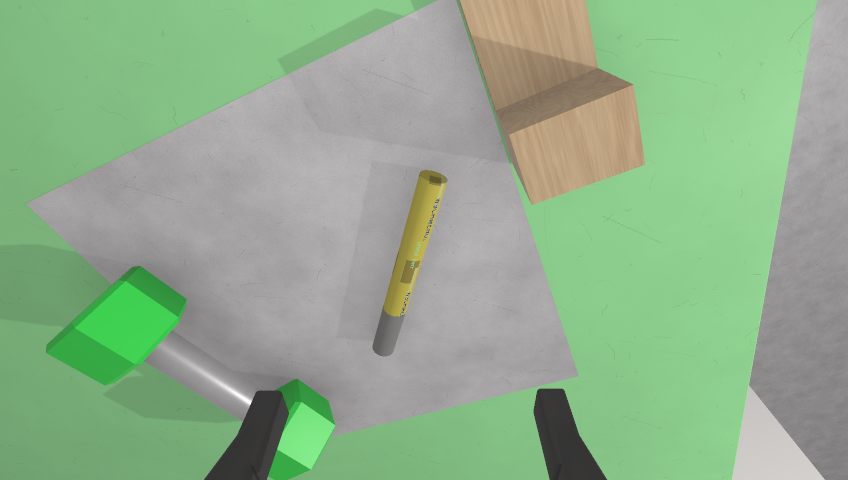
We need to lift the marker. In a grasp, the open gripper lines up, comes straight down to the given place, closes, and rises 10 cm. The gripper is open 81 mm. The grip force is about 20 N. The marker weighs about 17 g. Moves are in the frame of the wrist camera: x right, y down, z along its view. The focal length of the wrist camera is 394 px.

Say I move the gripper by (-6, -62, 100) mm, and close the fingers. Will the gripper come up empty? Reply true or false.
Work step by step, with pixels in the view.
Open fingertips: (336, 225) and (476, 222)
Their height above the table: 13 mm
Way in: clear.
The fingers overlap it by 3 mm from their tips.
They meet a corner or a slope.
That's too steep for friction to hold.
Answer: true

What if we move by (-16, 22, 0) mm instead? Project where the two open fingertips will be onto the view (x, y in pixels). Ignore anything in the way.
(236, 468) and (484, 467)

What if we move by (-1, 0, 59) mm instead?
(327, 351) and (497, 349)

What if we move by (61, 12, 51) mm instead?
(458, 381) and (638, 380)

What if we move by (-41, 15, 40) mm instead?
(223, 399) and (412, 398)

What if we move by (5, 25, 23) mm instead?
(318, 443) and (530, 442)

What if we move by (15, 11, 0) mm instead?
(332, 434) and (581, 433)
